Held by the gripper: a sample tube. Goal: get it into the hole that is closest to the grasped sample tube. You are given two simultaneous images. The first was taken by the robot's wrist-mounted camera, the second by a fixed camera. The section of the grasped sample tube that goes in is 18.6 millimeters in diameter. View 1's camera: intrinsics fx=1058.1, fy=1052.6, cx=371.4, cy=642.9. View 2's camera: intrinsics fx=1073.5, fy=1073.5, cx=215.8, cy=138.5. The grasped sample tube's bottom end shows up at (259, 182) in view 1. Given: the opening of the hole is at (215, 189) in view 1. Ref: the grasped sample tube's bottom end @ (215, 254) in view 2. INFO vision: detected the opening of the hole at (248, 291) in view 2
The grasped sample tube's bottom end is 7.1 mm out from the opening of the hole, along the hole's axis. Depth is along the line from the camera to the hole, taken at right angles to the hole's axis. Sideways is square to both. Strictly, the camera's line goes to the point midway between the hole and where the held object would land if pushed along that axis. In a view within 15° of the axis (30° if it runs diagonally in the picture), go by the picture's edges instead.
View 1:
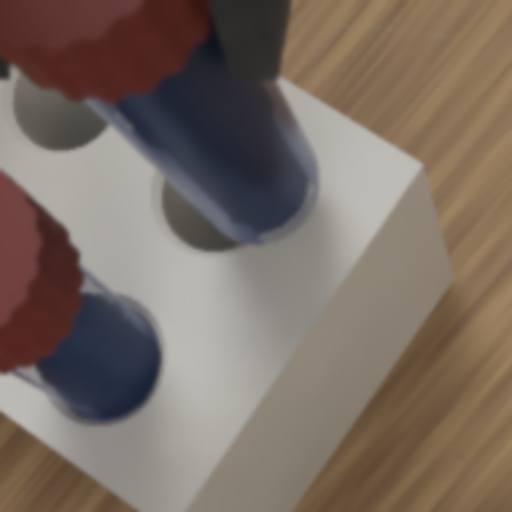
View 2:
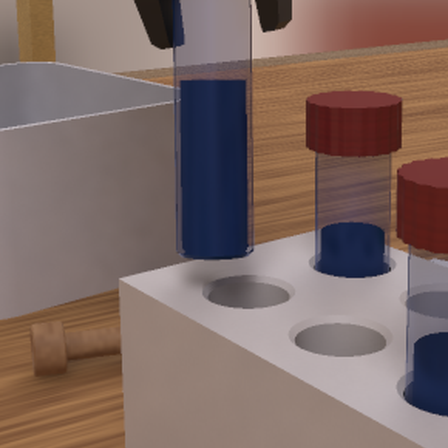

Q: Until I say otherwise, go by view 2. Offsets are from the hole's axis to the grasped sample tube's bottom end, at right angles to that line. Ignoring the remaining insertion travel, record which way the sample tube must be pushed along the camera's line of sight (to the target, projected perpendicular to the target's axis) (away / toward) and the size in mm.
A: Toward, 5.9 mm

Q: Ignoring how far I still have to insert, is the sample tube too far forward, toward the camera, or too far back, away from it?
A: It's too far back.

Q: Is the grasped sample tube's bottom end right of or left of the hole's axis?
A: left

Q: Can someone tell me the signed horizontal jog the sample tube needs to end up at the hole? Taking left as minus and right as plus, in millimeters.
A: +7.7 mm

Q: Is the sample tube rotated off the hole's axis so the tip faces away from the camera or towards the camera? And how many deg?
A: towards, 10°

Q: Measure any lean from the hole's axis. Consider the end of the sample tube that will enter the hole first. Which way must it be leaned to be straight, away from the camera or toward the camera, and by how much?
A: Away from the camera, 10°
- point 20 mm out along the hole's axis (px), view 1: (168, 121)
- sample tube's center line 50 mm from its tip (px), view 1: (147, 34)
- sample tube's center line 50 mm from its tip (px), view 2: (212, 43)
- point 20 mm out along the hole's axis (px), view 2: (247, 208)
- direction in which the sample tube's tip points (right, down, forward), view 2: [0.01, 1.00, 0.04]
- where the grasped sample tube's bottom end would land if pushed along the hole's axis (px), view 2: (215, 282)
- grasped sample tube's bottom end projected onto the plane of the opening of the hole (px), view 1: (272, 203)
